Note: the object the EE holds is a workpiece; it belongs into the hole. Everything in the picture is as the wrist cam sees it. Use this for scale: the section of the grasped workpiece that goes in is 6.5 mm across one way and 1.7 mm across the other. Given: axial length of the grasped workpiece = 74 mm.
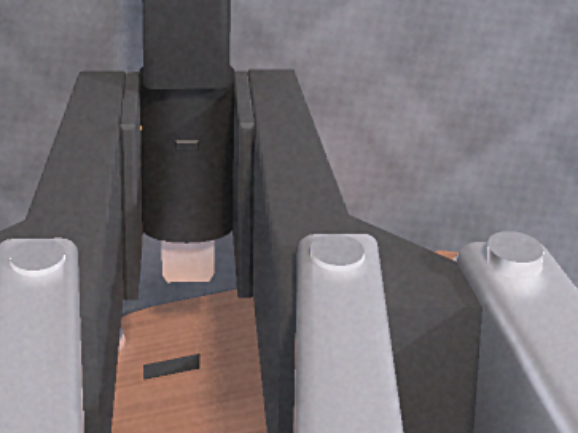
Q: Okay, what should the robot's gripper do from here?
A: Tilt the workpiece's rear end 12° left and 2° to the near side, pivoting on its leading end. Move the workpiece 4.9 mm left and 0.7 mm to the near side. Then slide it straight in.
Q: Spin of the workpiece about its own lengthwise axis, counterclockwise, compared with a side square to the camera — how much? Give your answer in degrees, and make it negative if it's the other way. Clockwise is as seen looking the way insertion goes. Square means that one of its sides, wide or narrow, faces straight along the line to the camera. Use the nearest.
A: 0
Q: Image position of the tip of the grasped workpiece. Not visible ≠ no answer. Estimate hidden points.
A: (188, 278)
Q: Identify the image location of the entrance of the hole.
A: (171, 366)
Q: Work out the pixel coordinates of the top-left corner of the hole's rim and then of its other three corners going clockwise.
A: (143, 364), (199, 353), (200, 368), (143, 380)
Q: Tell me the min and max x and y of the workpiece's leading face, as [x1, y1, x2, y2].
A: [167, 274, 209, 282]
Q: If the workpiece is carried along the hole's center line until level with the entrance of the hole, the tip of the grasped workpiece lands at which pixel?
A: (206, 350)
